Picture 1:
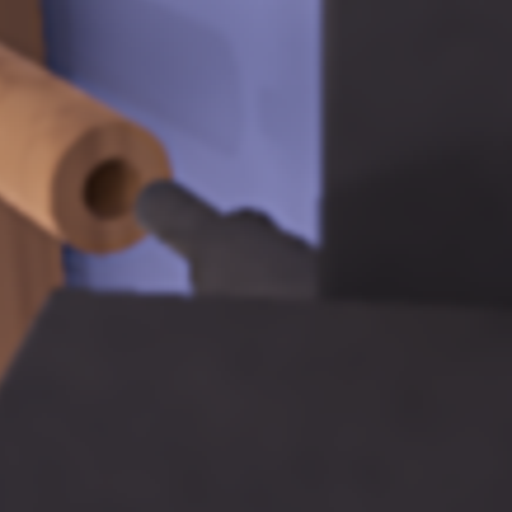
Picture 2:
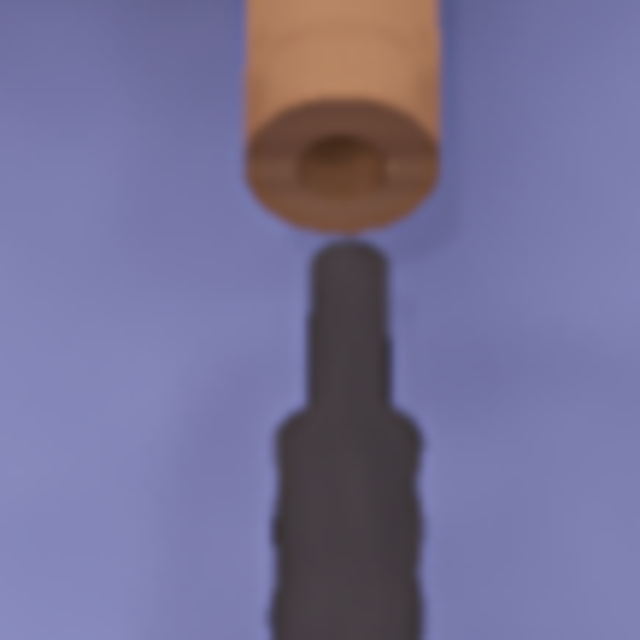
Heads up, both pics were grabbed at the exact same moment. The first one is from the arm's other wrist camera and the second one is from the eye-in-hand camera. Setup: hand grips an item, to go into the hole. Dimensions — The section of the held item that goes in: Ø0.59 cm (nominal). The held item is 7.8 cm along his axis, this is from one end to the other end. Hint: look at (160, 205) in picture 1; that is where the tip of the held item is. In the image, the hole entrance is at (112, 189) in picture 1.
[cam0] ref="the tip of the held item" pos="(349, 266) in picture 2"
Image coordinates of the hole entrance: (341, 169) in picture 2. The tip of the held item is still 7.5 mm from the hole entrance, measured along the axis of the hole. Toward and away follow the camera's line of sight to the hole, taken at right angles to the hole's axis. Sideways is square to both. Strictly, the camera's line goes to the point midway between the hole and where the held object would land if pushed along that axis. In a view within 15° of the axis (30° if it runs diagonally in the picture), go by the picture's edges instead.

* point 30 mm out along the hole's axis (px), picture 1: (280, 297)
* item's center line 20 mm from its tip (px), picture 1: (265, 280)
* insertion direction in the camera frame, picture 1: [-0.63, -0.41, 0.66]
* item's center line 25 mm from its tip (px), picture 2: (347, 572)
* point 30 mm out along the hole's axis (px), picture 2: (339, 540)
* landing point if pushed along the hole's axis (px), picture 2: (349, 180)
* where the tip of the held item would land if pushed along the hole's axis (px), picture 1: (122, 181)
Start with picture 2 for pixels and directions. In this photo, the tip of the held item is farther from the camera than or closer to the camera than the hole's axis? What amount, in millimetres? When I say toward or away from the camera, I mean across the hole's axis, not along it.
farther, 1.1 mm
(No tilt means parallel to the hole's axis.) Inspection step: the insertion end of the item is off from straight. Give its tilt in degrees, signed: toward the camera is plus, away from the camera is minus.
-3°
